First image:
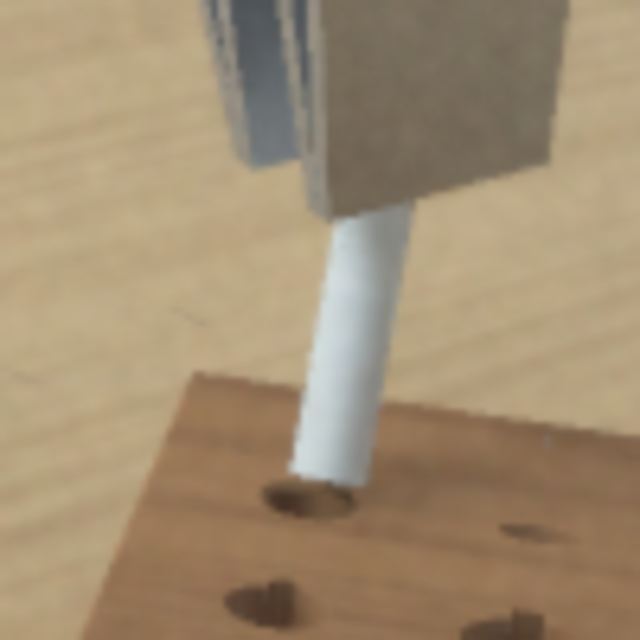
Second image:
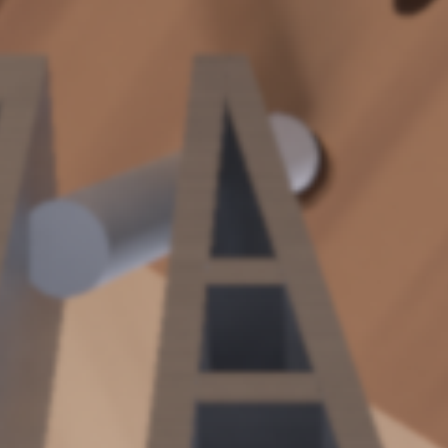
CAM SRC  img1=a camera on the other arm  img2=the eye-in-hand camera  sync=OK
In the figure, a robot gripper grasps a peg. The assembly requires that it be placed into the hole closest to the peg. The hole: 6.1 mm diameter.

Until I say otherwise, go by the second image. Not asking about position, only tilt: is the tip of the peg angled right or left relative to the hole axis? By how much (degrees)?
Right, 17.8 degrees

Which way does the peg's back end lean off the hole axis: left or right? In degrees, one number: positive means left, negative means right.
17.8

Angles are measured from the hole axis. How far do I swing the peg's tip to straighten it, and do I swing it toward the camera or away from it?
13.9°, toward the camera

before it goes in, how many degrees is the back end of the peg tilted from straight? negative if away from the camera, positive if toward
+13.9°

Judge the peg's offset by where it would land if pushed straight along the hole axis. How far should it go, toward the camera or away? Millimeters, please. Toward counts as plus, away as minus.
-1.4 mm

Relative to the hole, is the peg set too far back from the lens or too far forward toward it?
Too far forward toward the lens, 1.4 mm.
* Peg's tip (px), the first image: [327, 480]
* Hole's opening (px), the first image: [309, 500]
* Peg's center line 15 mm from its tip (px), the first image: [366, 264]
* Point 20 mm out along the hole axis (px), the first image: [338, 222]
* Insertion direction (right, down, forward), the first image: [-0.09, 0.98, 0.18]
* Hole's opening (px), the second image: [283, 167]
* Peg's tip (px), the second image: [278, 154]
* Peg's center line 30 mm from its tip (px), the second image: [106, 230]
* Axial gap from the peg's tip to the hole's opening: 1.2 mm
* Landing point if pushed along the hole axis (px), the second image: [279, 147]
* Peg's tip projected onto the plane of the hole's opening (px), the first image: [326, 496]

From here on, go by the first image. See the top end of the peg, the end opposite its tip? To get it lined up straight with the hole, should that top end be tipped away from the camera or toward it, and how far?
Toward the camera, 22.1 degrees.

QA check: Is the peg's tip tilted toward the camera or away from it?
The tip is tilted 22.1° toward the camera.

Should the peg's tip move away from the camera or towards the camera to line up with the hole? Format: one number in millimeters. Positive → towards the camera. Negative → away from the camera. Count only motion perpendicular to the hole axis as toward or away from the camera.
1.0
